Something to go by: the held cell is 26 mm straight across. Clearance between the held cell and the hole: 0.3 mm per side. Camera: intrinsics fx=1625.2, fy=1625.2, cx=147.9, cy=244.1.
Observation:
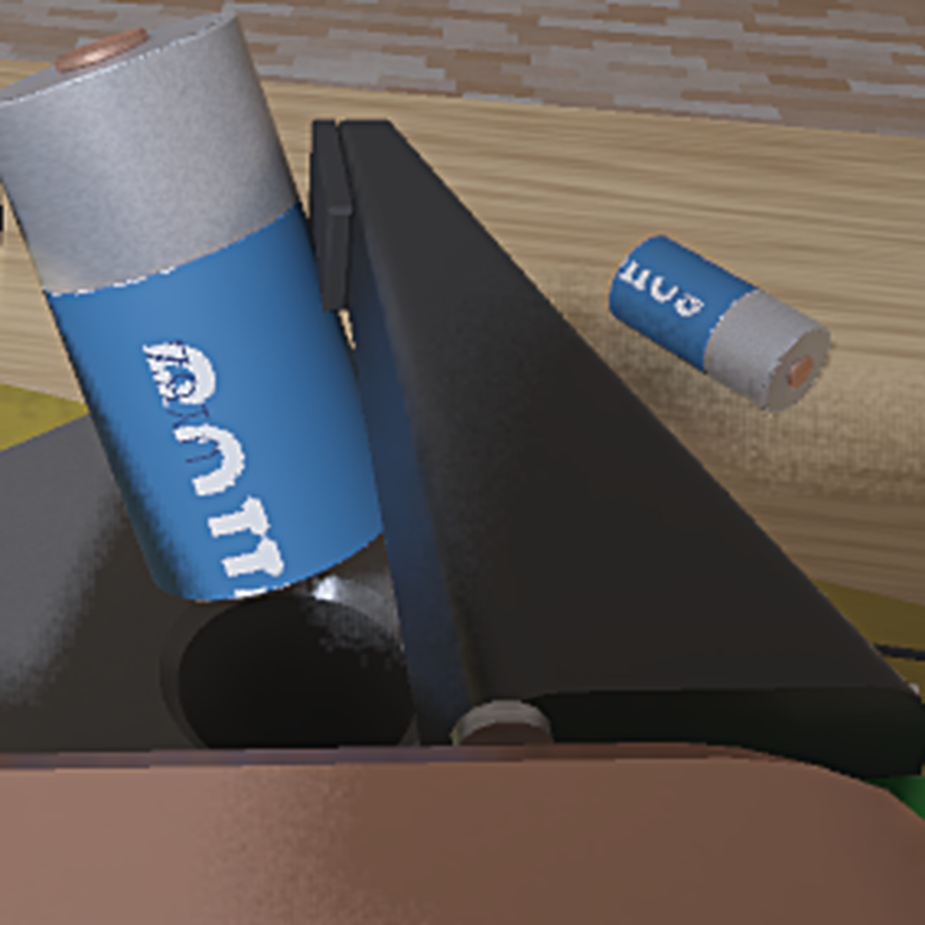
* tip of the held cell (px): (276, 533)
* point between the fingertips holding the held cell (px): (154, 170)
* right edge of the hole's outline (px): (418, 678)
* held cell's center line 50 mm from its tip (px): (103, 56)
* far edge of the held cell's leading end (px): (294, 479)
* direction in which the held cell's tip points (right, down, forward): [0.34, 0.92, 0.20]
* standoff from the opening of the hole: 26 mm
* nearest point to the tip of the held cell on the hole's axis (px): (305, 495)

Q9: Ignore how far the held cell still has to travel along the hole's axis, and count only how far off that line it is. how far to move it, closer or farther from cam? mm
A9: farther, 6 mm

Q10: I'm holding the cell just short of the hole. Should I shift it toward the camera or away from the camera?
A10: I should shift it away from the camera.

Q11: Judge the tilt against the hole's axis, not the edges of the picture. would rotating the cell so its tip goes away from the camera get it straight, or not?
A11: yes

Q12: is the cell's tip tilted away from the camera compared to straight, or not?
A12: no
